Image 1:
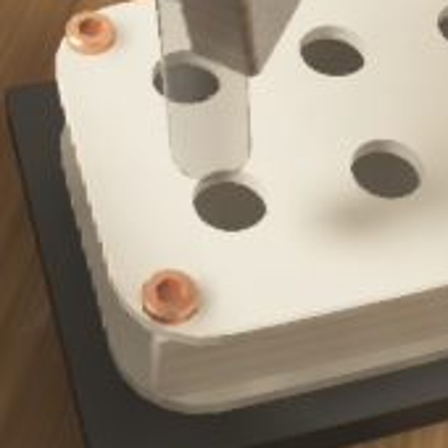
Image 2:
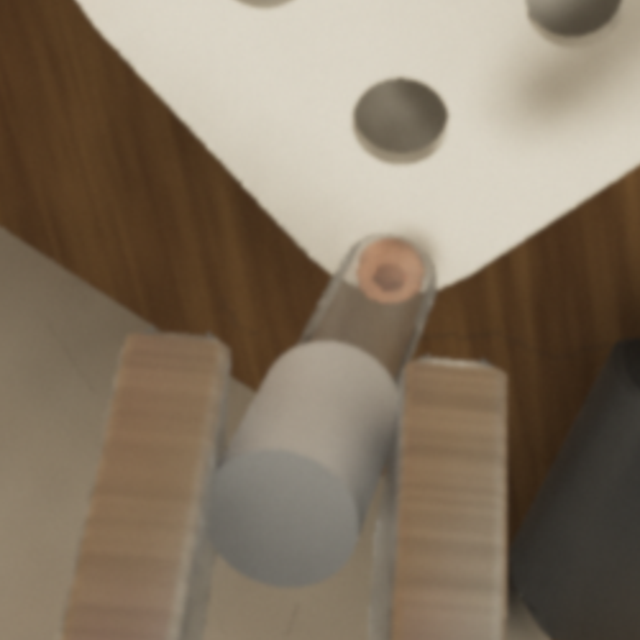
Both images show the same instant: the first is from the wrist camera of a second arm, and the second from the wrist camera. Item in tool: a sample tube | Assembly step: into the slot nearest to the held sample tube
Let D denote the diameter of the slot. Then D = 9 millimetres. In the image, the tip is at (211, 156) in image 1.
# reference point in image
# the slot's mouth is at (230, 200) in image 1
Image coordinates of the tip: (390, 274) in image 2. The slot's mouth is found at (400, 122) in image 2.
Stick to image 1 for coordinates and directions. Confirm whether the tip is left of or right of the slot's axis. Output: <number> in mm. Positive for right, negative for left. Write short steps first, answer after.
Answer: Tip at (211, 156), slot at (230, 200)
Gap along the axis ≈ 15.7 mm
Pushed straight in, it lands at (203, 242)
Its miss has a component of 22.7 px left
Scale that way ≈ 8.73 px/mm
Offset = 22.7 / 8.73 = 2.6 mm
=> -2.6

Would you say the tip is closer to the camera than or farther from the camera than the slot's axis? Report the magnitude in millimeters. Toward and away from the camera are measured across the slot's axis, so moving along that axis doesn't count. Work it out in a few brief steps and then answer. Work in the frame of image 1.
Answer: Image 1: tip at (211, 156), slot at (230, 200)
Image 2: tip at (390, 274), slot at (400, 122)
Let g be the gap along the axis, d the offset away from image 1's camera, and s the offset to the right in image 1
s ≈ -2.6 mm
In image 1 it looks 4.2 mm out along the axis: 0.59 g + 0.81 d + 0.01 s = 4.2
In image 2 it looks 13.0 mm out along the axis: 0.44 g - 0.85 d - 0.3 s = 13.0
Solving: g = 15.7 mm, d = -6.2 mm
=> closer, 6.2 mm

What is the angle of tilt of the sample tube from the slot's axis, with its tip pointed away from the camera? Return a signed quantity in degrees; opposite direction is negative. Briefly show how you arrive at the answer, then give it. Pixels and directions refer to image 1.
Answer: Tip at (211, 156)
10 mm back along its center line: (205, 81)
If it were straight, that would be at (216, 93)
The difference has a component of 12.6 px farther from the camera
At about 7.67 px/mm, that's 12.6 / 7.67 = 1.6 mm
Its back end leans asin(1.6 / 10) = 9° that way, so its tip points closer to the camera
=> -9

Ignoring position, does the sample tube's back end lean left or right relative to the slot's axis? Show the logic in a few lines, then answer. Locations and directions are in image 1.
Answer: Tip at (211, 156)
10 mm back along its center line: (205, 81)
If it were straight, that would be at (216, 93)
The difference has a component of 11.9 px left
At about 10.18 px/mm, that's 11.9 / 10.18 = 1.2 mm
Its back end leans asin(1.2 / 10) = 7° that way, so its tip points right
=> left
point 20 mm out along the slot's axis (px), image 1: (243, 86)
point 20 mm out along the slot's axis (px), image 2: (396, 231)
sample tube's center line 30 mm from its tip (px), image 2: (308, 455)
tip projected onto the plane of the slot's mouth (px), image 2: (394, 186)

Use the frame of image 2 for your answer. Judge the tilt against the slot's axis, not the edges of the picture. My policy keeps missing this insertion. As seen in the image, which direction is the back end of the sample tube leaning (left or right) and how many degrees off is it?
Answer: Left, 9 degrees

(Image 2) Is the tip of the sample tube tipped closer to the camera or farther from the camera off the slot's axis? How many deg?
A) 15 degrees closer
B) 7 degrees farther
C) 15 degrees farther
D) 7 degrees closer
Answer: B

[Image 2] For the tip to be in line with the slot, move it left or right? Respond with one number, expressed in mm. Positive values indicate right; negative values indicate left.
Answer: +0.4

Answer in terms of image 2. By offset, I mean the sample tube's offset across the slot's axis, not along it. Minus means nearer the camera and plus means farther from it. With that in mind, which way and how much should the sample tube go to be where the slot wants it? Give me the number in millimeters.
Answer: -6.8 mm
